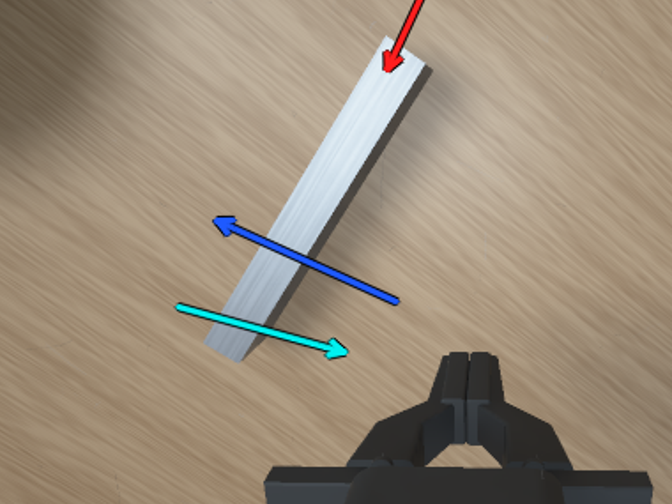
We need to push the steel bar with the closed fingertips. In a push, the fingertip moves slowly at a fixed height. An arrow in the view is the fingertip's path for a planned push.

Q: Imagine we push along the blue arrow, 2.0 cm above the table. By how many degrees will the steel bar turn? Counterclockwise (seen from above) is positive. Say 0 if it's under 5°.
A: -35
